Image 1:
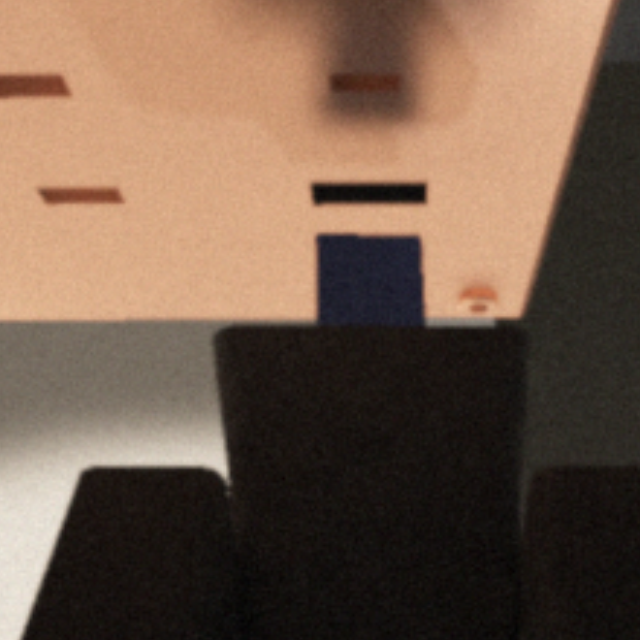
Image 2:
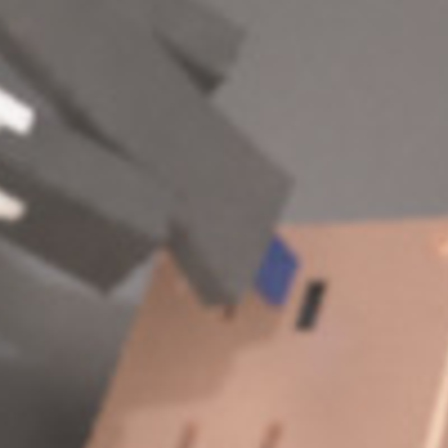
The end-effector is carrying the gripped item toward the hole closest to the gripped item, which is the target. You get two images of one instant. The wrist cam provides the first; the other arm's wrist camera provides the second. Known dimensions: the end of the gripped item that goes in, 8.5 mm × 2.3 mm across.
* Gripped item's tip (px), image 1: (368, 242)
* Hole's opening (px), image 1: (369, 193)
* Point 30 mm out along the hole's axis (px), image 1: (368, 548)
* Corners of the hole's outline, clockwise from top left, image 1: (309, 182), (428, 181), (427, 205), (312, 205)
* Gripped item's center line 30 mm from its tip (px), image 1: (378, 596)
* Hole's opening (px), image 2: (310, 305)
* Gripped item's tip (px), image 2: (286, 285)
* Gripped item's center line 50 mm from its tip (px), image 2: (89, 55)
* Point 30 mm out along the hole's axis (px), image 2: (228, 177)
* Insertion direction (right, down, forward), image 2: [0.51, 0.61, 0.61]
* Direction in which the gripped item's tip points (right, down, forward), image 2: [0.62, 0.62, 0.49]
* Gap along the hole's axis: 5.3 mm
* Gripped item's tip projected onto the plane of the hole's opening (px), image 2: (300, 306)
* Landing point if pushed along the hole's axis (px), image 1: (368, 181)
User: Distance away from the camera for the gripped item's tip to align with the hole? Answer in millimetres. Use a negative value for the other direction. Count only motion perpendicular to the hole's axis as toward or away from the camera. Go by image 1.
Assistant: 1.7
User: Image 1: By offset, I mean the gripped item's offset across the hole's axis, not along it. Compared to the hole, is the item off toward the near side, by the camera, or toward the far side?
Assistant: Toward the near side, 1.7 mm.
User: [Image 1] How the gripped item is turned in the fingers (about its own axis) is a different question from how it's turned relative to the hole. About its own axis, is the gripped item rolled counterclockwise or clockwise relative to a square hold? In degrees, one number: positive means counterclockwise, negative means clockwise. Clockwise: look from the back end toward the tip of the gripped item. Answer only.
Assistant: -2.8
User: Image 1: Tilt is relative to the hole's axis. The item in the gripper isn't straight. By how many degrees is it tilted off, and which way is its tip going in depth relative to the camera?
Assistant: 9.4°, tip away from the camera
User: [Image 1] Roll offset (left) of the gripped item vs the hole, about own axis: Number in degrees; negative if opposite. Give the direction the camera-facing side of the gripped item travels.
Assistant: -3.9
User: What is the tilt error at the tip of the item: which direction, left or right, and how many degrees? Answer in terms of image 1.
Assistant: Left, 1.6°
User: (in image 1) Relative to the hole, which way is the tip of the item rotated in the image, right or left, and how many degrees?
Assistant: Left, 1.6 degrees
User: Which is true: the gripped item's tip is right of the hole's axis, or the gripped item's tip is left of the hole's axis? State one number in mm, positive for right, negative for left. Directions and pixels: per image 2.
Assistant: -1.4
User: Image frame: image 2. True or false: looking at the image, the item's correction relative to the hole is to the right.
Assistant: True
